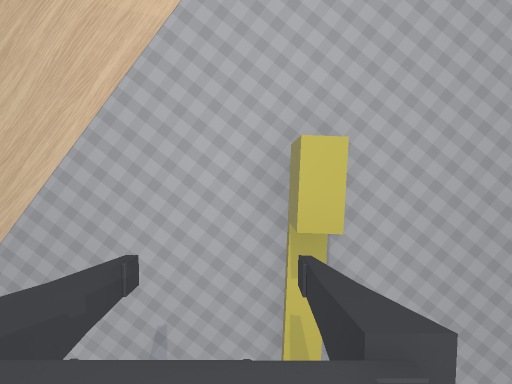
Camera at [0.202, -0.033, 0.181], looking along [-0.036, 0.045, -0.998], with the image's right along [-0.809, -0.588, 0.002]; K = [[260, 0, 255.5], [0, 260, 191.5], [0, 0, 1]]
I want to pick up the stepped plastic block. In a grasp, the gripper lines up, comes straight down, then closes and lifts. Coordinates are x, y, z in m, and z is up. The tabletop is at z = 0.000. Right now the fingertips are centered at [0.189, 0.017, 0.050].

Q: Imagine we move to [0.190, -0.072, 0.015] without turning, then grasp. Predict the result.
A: It's held firmly, and lifts cleanly.

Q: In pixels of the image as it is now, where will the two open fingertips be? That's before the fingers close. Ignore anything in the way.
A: [242, 137] and [371, 138]

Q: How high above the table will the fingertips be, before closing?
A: 0.015 m

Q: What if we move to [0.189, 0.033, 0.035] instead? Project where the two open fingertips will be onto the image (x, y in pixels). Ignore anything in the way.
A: [135, 282] and [277, 282]

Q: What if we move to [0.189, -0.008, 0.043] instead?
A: [171, 228] and [322, 228]

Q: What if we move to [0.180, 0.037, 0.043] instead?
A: [138, 304] and [287, 304]

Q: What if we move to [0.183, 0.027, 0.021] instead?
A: [158, 270] and [287, 270]

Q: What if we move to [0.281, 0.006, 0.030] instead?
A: [33, 150] and [174, 150]

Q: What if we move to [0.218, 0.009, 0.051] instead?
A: [101, 224] and [261, 225]

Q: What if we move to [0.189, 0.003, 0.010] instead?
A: [178, 231] and [300, 231]
